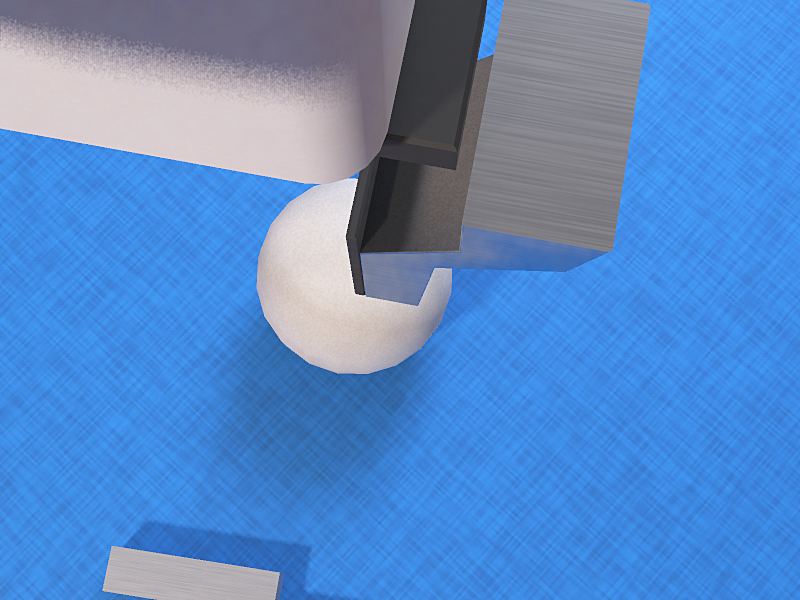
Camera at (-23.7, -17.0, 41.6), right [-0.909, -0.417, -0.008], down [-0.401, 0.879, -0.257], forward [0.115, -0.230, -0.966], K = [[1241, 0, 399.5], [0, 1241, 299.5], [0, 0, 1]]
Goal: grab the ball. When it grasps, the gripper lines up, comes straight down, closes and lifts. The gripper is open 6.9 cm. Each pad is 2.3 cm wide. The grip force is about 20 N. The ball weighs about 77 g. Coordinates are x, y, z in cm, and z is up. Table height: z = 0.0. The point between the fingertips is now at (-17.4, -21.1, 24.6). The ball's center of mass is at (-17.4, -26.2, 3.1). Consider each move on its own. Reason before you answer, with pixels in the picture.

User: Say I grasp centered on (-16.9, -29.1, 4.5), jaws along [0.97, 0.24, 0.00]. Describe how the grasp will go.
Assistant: Open fingertips: (268, 159) and (481, 198)
Their height above the table: 4.5 cm
Way in: clear.
The fingers overlap it by 1.1 cm from their tips.
They meet a corner or a slope.
That's too steep for friction to hold.
Answer: It slips out as the fingers close.

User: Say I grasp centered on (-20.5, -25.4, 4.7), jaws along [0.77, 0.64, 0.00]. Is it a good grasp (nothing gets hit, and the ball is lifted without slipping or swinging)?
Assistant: Open fingertips: (322, 353) and (539, 296)
Their height above the table: 4.7 cm
Way in: a finger hits the ball at (310, 315).
Answer: No
